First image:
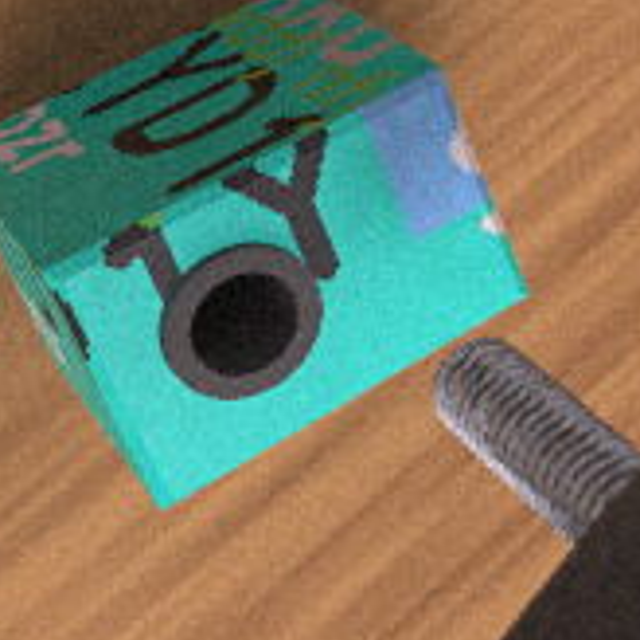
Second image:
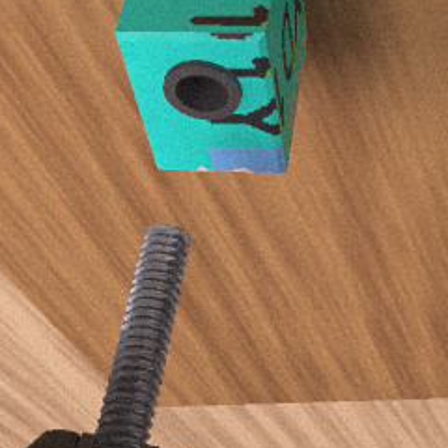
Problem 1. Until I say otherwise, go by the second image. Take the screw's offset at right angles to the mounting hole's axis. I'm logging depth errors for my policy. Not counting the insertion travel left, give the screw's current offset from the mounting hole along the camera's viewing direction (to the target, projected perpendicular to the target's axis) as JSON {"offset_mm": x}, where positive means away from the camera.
{"offset_mm": 11}
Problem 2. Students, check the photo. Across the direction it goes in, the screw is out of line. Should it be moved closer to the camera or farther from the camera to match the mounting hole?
Closer
